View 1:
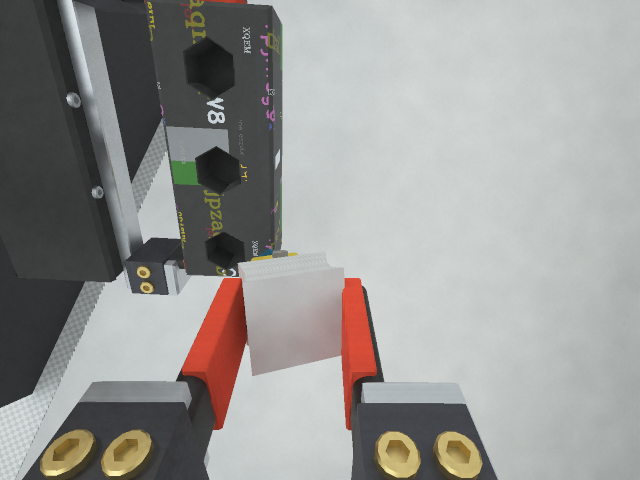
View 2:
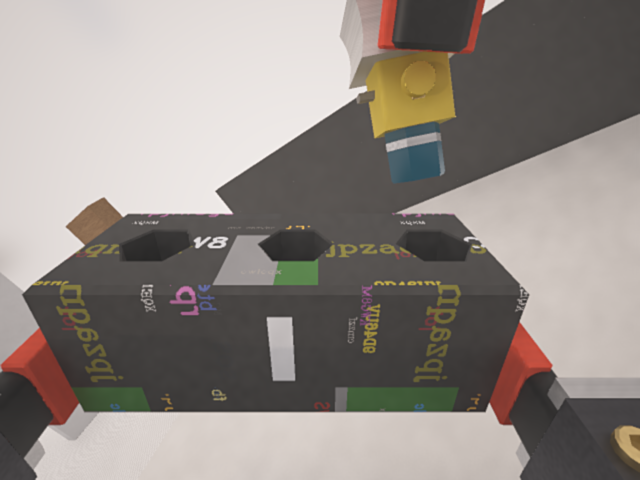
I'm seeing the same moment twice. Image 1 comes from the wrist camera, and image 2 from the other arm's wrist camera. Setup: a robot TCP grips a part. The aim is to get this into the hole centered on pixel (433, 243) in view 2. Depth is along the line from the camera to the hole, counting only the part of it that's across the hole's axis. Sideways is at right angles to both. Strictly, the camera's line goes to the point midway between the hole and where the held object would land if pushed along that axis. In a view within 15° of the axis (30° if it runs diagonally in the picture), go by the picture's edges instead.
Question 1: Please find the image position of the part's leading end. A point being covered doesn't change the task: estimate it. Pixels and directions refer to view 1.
[269, 266]
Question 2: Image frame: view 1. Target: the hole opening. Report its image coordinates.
[225, 251]
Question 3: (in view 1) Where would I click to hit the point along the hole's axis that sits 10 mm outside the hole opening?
[218, 264]
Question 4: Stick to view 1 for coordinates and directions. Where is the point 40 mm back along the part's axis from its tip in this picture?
[296, 317]
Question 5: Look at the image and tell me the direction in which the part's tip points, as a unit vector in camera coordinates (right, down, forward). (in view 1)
[-0.31, -0.25, 0.92]
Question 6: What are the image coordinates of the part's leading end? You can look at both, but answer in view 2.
[418, 178]
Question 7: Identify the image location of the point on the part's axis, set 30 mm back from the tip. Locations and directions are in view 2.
[401, 57]
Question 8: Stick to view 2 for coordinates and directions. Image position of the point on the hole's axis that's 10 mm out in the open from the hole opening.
[441, 202]
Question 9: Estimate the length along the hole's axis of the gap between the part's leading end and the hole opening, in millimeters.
9.7 mm
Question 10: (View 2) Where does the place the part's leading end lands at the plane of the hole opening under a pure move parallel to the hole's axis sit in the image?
[413, 212]
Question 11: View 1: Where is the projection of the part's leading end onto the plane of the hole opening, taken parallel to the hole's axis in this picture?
[273, 253]
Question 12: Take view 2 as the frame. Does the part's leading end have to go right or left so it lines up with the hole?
Right
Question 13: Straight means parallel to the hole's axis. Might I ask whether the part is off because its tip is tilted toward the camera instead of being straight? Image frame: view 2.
Yes
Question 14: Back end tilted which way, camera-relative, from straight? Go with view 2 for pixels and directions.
Away from the camera.
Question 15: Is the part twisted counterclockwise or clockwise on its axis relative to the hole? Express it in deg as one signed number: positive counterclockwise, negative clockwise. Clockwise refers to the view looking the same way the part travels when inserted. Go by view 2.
3
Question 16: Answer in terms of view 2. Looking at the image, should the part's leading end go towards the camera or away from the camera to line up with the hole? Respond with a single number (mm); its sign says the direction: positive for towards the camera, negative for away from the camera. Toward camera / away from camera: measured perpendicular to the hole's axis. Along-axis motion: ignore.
17.6
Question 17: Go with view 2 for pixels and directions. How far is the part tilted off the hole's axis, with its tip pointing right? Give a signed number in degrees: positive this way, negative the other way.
16
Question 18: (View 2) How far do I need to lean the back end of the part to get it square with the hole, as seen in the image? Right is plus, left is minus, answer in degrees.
16°
